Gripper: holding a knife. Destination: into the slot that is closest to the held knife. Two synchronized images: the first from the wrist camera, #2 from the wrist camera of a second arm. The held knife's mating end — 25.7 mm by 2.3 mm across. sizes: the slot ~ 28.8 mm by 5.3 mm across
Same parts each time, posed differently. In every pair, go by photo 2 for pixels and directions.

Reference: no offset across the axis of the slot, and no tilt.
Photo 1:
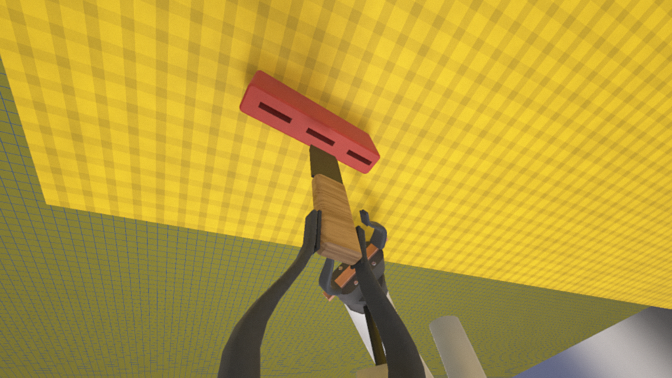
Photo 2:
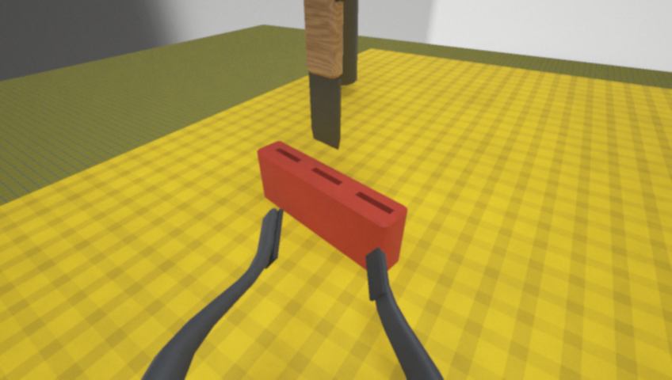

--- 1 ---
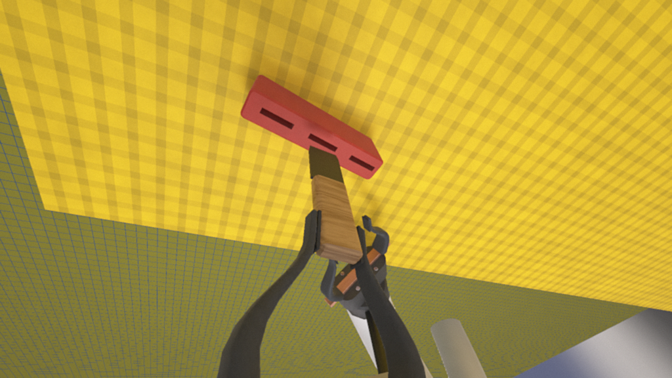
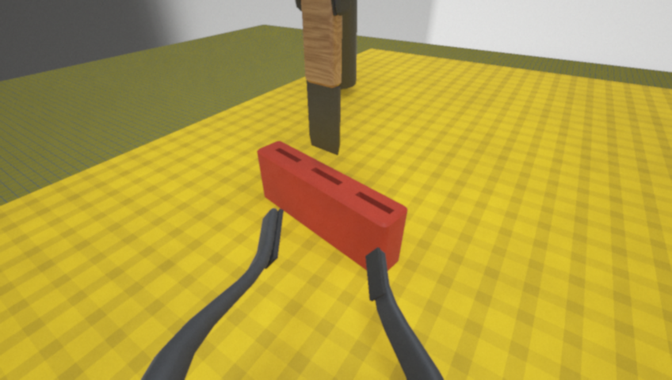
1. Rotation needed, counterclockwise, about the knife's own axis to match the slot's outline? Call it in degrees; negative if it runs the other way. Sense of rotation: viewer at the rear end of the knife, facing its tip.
-6
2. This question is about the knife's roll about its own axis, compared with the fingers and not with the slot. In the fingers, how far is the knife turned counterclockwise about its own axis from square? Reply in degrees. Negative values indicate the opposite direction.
6
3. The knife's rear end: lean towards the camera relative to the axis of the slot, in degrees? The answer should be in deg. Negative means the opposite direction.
0
